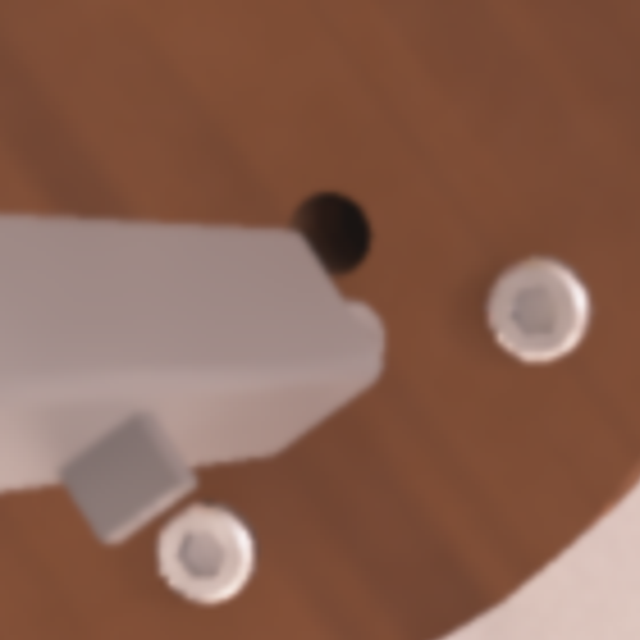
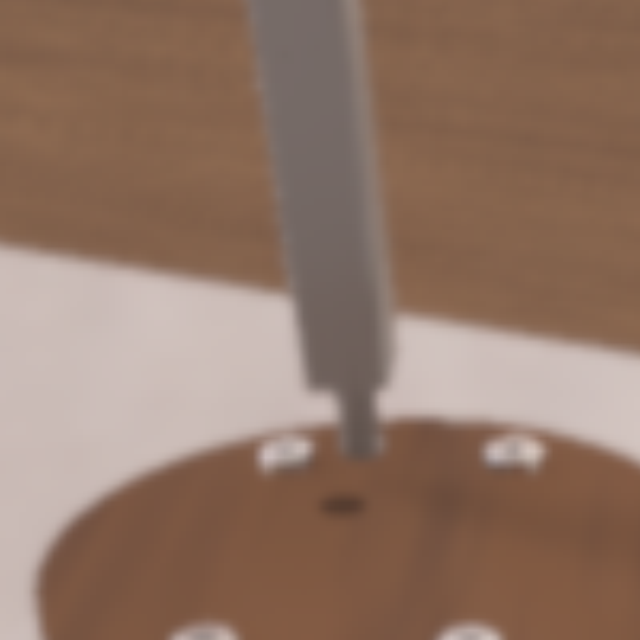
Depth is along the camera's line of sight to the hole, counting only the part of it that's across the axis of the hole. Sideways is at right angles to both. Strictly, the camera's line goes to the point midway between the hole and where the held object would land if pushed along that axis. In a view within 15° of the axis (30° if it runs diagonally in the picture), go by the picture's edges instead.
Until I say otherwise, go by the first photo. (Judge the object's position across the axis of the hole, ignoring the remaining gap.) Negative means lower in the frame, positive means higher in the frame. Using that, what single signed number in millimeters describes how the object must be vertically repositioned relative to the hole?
+5 mm
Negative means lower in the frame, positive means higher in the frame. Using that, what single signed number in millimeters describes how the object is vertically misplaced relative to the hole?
-5 mm
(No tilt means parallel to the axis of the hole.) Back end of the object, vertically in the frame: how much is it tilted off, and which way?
8°, up
